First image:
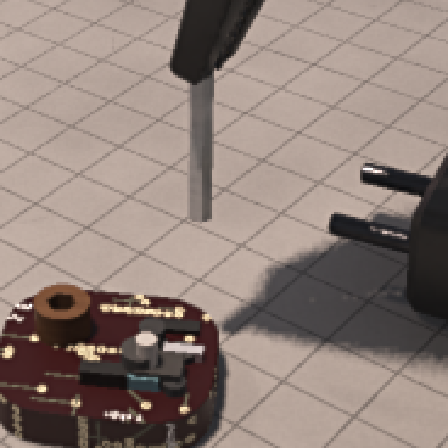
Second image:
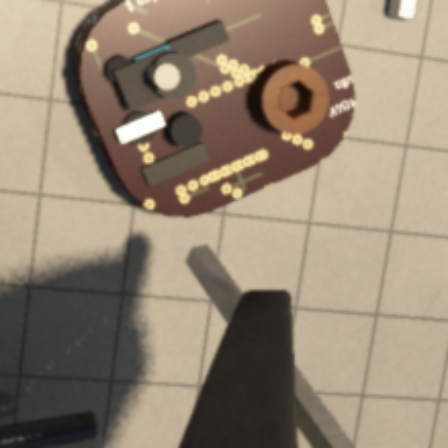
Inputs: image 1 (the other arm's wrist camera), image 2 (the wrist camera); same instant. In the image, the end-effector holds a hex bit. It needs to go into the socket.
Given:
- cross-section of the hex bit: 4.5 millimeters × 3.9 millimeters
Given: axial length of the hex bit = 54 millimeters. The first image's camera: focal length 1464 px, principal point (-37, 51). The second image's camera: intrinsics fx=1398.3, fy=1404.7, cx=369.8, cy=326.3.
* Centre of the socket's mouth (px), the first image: (61, 301)
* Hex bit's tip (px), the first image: (199, 218)
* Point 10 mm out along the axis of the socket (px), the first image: (58, 255)
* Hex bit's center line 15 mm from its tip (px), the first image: (200, 138)
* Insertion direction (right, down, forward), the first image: [0.08, 0.88, 0.48]
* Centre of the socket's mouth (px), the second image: (296, 99)
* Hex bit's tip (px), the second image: (199, 257)
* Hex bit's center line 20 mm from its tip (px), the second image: (246, 323)
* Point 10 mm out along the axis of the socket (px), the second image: (316, 109)
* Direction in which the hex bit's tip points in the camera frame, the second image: [-0.39, -0.46, 0.80]
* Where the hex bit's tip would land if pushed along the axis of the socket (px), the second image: (182, 238)
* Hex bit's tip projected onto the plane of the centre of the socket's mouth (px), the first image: (199, 270)

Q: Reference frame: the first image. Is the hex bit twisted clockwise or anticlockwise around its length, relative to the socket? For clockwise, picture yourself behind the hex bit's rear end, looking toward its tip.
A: Clockwise

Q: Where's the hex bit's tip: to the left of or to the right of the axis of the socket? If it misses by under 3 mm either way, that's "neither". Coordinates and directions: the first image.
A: Right

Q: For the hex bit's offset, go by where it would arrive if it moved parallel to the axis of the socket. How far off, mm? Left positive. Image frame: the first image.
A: -24.7 mm

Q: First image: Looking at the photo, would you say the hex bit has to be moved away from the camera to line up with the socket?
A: No

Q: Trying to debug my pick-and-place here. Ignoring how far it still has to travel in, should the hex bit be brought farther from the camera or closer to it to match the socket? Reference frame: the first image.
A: Closer

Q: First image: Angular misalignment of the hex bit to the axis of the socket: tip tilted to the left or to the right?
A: Left

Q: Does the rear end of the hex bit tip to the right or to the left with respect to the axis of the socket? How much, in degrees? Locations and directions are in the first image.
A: 2 degrees right

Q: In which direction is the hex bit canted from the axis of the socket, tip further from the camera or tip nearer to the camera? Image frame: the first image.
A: Nearer

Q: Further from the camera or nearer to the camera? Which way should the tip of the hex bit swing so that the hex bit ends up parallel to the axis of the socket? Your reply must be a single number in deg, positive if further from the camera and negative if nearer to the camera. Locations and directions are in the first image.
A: +12
